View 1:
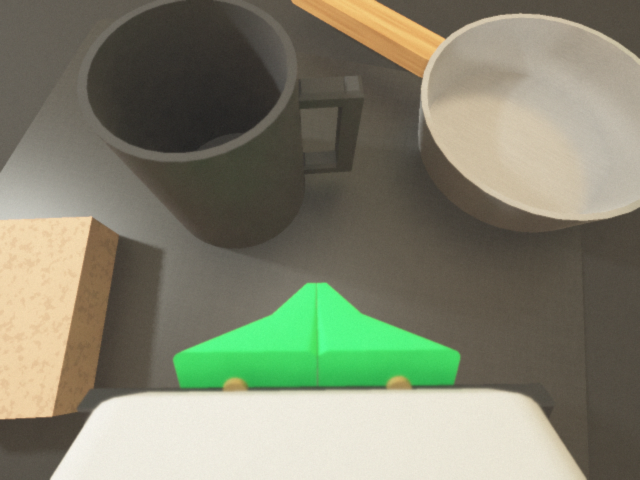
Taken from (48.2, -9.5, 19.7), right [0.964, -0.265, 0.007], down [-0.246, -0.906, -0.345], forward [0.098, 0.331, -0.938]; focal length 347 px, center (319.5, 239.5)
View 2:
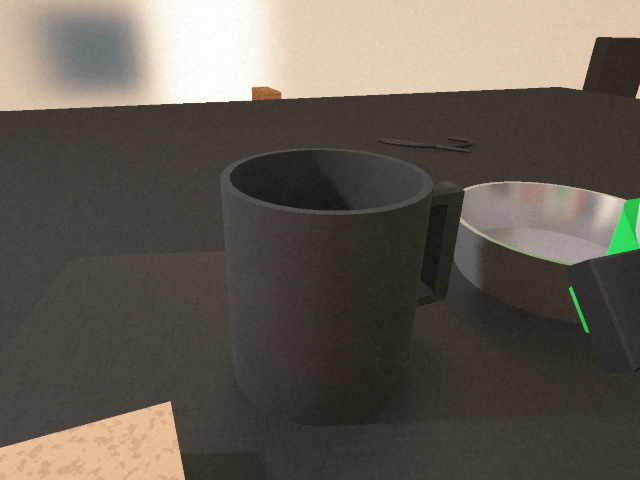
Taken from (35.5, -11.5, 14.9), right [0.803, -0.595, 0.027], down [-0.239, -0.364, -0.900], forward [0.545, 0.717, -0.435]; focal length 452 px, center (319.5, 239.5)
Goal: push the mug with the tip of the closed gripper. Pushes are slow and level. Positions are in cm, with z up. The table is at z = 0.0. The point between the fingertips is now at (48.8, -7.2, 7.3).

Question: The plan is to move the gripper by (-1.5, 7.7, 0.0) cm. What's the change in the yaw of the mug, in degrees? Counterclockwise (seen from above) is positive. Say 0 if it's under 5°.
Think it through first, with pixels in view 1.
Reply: The push goes from (316, 297) to (235, 133).
In view 1, it goes mostly up.
The center of mass is at (235, 149). Projected to the push's height, it's at (218, 104).
The push's line passes through the center of mass.
Pushing up, through the center of mass, slides it with almost no turn.
Answer: 0

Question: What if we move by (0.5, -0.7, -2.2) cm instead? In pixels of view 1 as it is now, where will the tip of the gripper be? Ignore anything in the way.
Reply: (333, 320)

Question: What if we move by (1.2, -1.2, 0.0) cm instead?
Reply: (357, 321)

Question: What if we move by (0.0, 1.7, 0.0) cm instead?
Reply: (305, 254)
